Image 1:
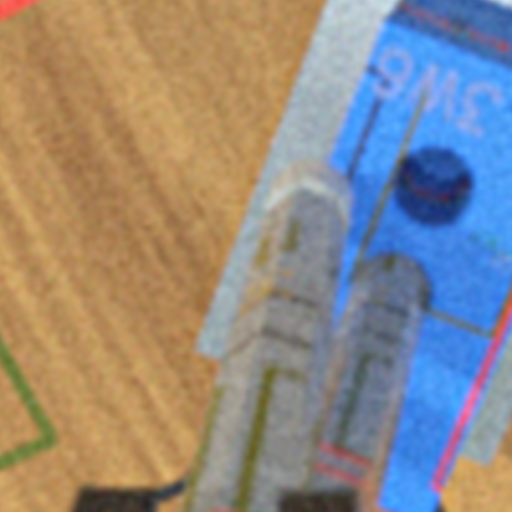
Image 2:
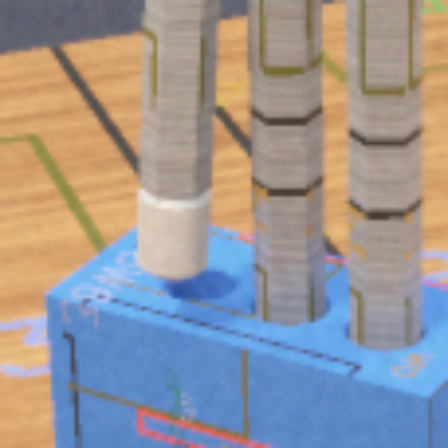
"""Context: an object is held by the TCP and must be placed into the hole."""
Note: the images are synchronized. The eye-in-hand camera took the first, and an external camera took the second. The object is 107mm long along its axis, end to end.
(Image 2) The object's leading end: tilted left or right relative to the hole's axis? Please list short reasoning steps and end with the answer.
Leading end at (172, 269)
30 mm back along its center line: (181, 33)
If it were straight, that would be at (162, 38)
The difference has a component of 19.0 px right
At about 8.67 px/mm, that's 19.0 / 8.67 = 2.2 mm
Its back end leans asin(2.2 / 30) = 4° that way, so its leading end points left
=> left

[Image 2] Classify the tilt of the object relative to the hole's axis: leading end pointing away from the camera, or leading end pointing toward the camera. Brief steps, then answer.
Leading end at (172, 269)
30 mm back along its center line: (181, 33)
If it were straight, that would be at (162, 38)
The difference has a component of 5.2 px away from the camera
At about 3.33 px/mm, that's 5.2 / 3.33 = 1.6 mm
Its back end leans asin(1.6 / 30) = 3° that way, so its leading end points toward the camera
=> toward

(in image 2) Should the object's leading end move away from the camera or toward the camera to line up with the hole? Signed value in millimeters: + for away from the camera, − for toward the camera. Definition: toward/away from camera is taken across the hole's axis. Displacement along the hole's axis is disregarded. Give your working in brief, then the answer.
Image 2: leading end at (172, 269), hole at (199, 282)
Image 1: leading end at (312, 195), hole at (433, 187)
Let g be the gap along the axis, d the offset away from image 2's camera, and s the offset to the right in image 2
s ≈ -3.3 mm
In image 2 it looks 1.7 mm out along the axis: 0.88 g + 0.47 d = 1.7
In image 1 it looks -12.2 mm across the axis (right is positive): 0.89 d + 0.45 s = -12.2
Solving: g = 8.4 mm, d = -12.0 mm
=> 12.0

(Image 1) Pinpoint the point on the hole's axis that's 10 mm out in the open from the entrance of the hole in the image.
(427, 209)

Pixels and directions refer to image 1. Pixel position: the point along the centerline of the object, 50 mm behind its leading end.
(273, 375)

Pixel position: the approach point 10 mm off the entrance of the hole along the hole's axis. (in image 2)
(196, 211)

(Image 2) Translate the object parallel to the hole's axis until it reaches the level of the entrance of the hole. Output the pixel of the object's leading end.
(174, 329)

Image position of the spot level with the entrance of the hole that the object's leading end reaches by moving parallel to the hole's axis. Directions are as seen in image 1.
(321, 178)
